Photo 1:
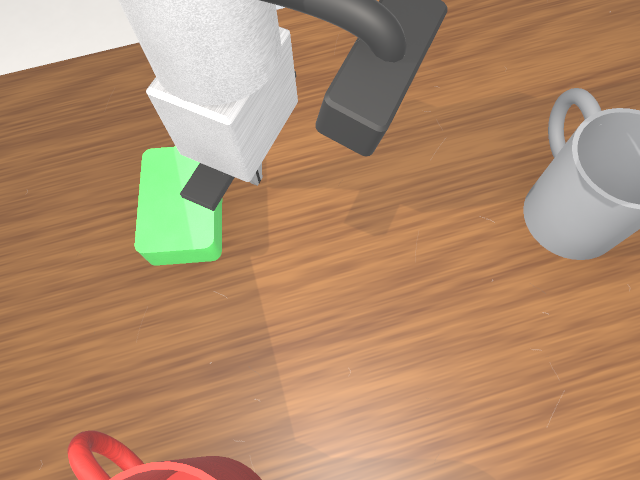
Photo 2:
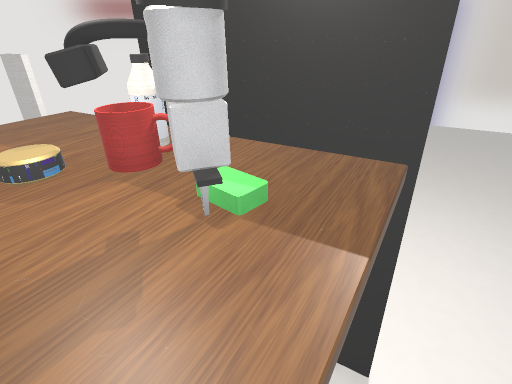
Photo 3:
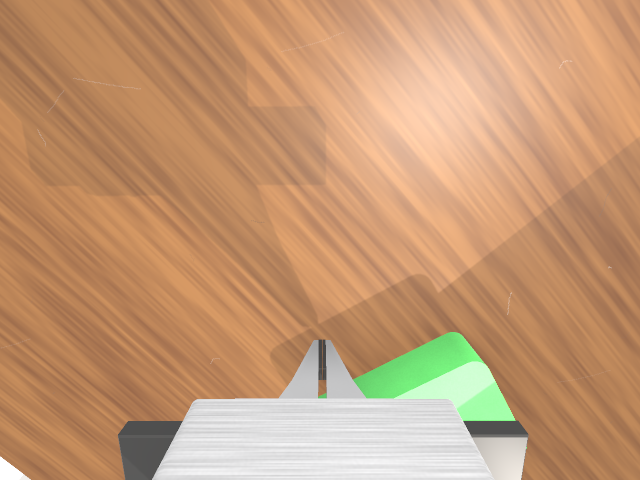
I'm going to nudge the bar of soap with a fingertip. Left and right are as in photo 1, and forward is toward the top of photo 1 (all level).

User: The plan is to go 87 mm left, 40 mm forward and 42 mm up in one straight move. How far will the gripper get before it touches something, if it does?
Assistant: About 28 mm
